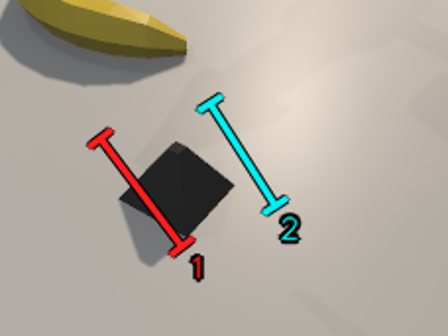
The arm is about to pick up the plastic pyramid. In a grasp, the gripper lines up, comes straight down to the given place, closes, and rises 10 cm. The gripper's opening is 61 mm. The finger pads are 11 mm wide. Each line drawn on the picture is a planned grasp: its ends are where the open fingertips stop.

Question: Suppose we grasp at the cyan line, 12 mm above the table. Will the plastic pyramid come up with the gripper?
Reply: No.
